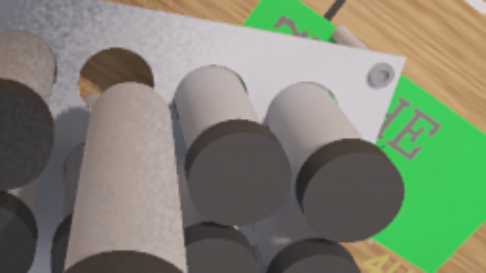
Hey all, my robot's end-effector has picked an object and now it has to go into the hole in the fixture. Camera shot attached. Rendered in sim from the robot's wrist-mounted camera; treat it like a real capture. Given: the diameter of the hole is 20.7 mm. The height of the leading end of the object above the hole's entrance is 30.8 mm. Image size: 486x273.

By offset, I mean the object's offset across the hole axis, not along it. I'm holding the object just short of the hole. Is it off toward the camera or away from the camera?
It's off toward the camera.
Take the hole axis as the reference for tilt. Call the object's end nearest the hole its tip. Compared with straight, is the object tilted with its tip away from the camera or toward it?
It's tilted with its tip away from the camera.
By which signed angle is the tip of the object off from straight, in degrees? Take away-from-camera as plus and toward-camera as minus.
+1.9°
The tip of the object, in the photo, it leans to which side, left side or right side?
right
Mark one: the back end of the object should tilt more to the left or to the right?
right
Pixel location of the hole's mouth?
[116, 84]
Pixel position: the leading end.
[130, 120]
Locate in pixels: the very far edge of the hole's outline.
[119, 120]
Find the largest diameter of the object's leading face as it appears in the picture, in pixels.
73
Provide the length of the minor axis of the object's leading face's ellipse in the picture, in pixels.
68
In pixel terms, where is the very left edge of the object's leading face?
[94, 122]
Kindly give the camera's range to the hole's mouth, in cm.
21.4 cm
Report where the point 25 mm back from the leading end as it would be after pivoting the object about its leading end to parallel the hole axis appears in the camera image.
[135, 165]
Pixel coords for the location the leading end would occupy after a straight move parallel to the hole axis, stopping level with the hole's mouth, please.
[126, 77]
